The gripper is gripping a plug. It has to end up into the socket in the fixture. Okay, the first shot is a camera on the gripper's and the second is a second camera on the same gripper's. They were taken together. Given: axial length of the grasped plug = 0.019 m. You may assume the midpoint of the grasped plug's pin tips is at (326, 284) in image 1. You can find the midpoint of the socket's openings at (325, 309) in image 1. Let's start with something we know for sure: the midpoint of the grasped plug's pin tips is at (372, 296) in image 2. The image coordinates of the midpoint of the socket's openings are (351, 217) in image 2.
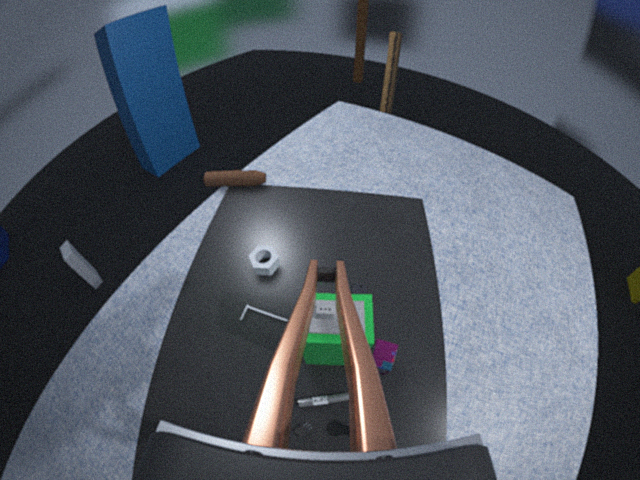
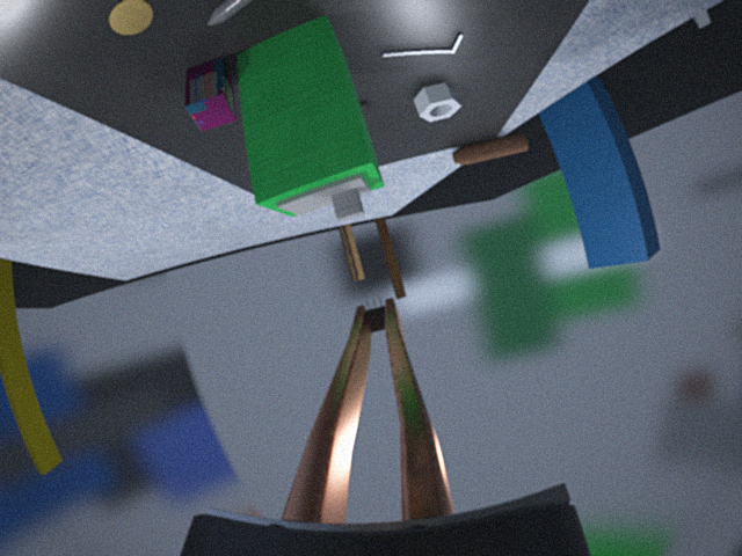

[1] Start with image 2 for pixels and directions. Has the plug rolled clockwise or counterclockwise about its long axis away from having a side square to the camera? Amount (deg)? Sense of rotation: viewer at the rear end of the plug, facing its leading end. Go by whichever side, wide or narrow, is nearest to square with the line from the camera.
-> Can't tell exactly from this view: somewhere between 12.0° clockwise and 25.0° counterclockwise. I'd look again from closer, or from another side.
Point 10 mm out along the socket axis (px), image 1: (325, 304)
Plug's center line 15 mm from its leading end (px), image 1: (326, 272)
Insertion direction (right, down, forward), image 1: [-0.01, 0.64, 0.77]
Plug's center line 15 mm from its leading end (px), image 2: (379, 323)
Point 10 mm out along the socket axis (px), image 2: (355, 234)
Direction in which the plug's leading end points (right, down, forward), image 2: [-0.26, -0.97, 0.02]
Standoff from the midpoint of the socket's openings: 44.4 mm
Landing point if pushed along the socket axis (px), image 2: (351, 217)
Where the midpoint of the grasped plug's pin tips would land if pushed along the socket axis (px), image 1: (325, 309)
